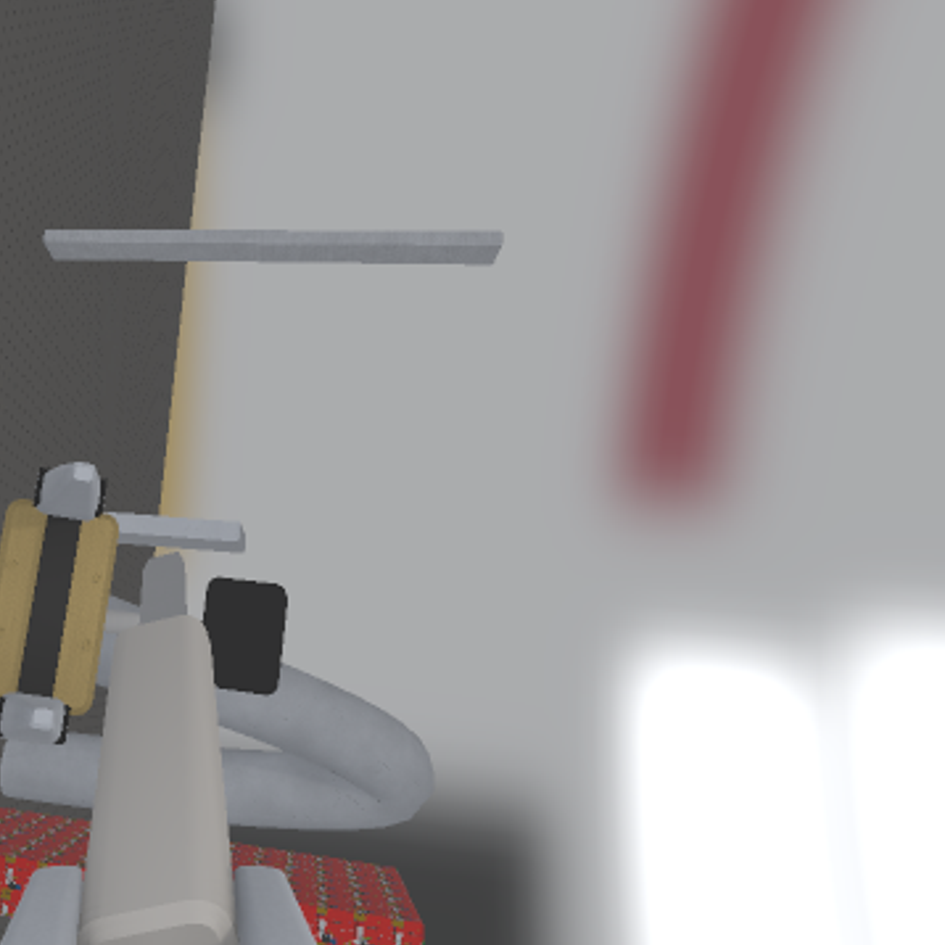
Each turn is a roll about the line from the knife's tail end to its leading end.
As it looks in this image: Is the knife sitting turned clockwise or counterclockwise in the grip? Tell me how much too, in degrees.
Counterclockwise, 16 degrees

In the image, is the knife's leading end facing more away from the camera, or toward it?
Away

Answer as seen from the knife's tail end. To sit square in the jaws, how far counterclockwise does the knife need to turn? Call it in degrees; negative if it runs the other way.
-16
